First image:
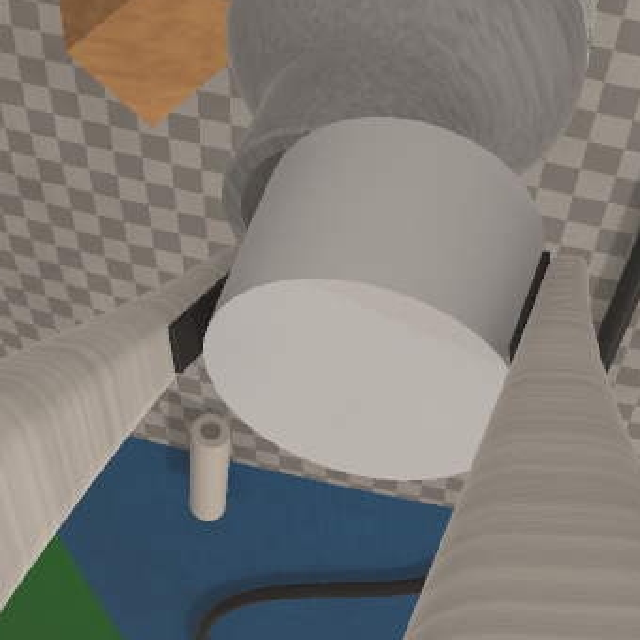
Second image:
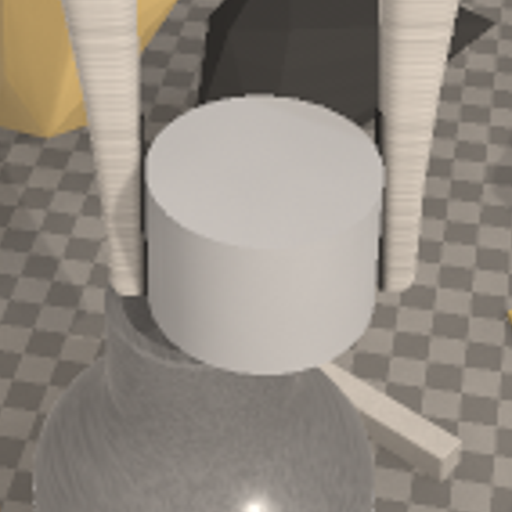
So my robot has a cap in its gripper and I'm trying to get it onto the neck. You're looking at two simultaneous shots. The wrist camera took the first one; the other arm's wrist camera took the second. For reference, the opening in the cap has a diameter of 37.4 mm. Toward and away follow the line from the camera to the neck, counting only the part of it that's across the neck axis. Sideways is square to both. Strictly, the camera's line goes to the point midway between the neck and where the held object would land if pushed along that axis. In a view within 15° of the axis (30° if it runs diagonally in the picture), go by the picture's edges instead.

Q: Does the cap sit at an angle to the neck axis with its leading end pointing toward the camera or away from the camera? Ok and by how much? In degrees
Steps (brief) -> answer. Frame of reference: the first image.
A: If it were straight, the cap would be seen about 46° from end-on
It's seen about 46° from end-on
Its rear end leans 46 - 46 = 0°
=> 0°
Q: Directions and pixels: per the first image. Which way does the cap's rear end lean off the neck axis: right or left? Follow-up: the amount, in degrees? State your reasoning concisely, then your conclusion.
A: Leading end at [403, 229]
20 mm back along its center line: [373, 337]
If it were straight, that would be at [372, 336]
The difference has a component of 1.2 px right
At about 7.73 px/mm, that's 1.2 / 7.73 = 0.2 mm
Its rear end leans asin(0.2 / 20) = 1° that way, so its leading end points left
=> Right, 1°
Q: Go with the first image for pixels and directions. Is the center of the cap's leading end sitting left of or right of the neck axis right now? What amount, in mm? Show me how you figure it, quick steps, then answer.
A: Leading end at [403, 229], neck at [334, 225]
Gap along the axis ≈ 0.3 mm
Pushed straight on, it lands at [404, 227]
Its miss has a component of 66.6 px right
Scale that way ≈ 6.91 px/mm
Offset = 66.6 / 6.91 = 9.6 mm
=> Right, 9.6 mm
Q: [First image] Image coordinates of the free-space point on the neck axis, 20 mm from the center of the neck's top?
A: [297, 330]
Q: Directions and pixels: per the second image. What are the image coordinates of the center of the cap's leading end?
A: [260, 292]
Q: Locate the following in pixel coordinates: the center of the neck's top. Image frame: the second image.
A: [202, 295]
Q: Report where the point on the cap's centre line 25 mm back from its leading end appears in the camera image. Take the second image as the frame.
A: [263, 185]
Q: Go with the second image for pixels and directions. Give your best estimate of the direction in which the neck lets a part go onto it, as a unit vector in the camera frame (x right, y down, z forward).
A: [0.02, 0.84, 0.54]
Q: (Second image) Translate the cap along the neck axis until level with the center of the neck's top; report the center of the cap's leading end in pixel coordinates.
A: [260, 293]
